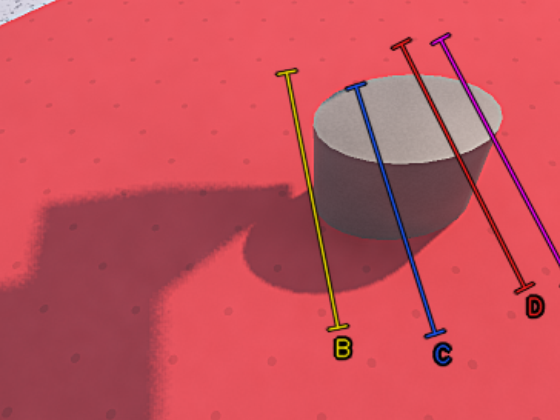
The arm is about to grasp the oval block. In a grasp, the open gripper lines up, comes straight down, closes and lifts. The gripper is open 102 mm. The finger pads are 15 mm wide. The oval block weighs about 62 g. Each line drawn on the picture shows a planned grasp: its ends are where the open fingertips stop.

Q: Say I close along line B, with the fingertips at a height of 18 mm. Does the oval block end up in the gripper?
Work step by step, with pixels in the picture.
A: Open fingertips: [286, 72] and [337, 327]
Way in: clear.
The fingers overlap it by 26 mm from their tips.
They meet a corner or a slope.
That's too steep for friction to hold.
Answer: No
